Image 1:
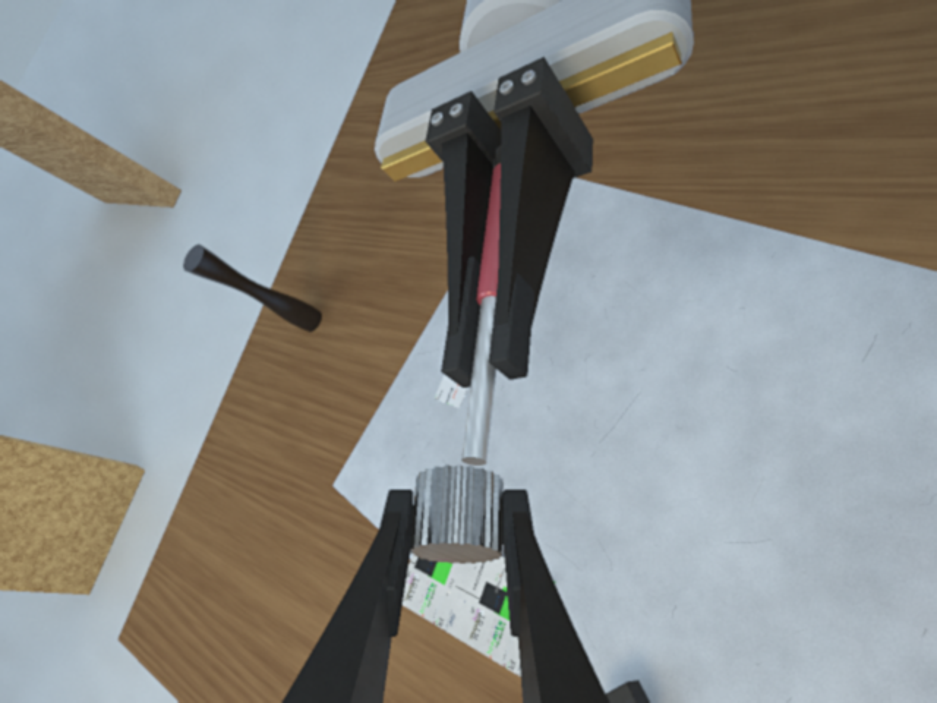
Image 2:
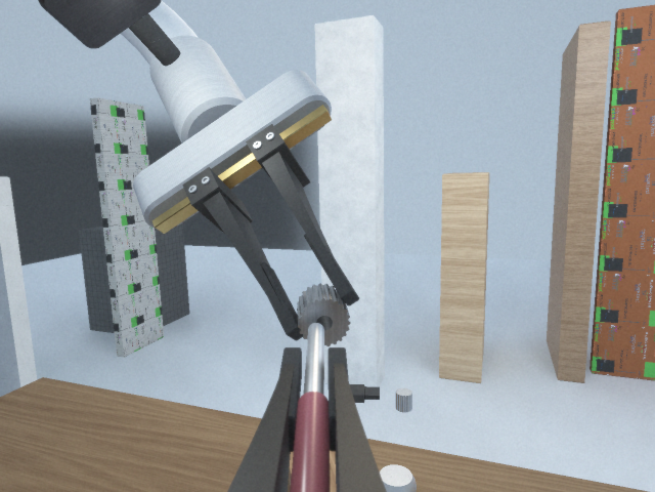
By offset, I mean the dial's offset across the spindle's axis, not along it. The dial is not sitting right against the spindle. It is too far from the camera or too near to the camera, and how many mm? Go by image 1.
Too far from the camera, by 1.5 mm.
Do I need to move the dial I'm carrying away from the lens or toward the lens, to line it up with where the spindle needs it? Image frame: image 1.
I need to move it toward the lens.
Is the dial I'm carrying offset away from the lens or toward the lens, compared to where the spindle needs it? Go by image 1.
It's offset away from the lens.
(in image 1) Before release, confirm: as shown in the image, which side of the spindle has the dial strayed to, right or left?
Left
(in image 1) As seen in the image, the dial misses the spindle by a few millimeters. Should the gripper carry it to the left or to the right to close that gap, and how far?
To the right, 3.2 mm
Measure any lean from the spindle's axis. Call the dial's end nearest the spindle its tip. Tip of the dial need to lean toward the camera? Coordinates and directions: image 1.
Yes
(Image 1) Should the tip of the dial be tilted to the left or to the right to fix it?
The tip should be tilted to the right.
